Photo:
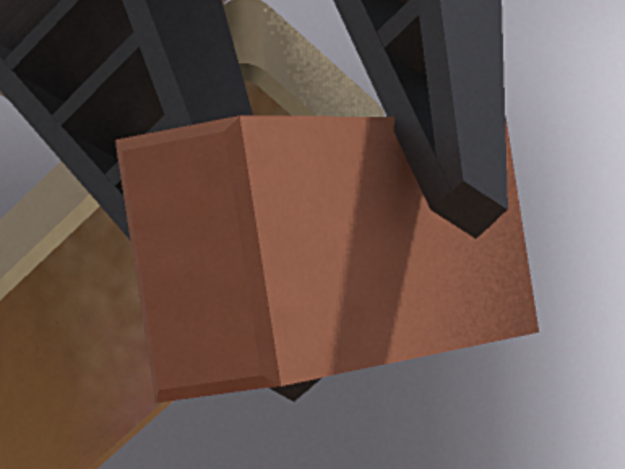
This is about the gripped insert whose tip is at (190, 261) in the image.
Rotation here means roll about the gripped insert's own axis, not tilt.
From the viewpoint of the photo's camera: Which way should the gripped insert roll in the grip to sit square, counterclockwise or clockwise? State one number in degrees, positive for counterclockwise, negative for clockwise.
31
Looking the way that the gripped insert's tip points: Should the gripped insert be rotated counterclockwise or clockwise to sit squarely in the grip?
Clockwise
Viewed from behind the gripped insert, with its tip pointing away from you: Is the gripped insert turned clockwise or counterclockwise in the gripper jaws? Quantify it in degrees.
31° counterclockwise
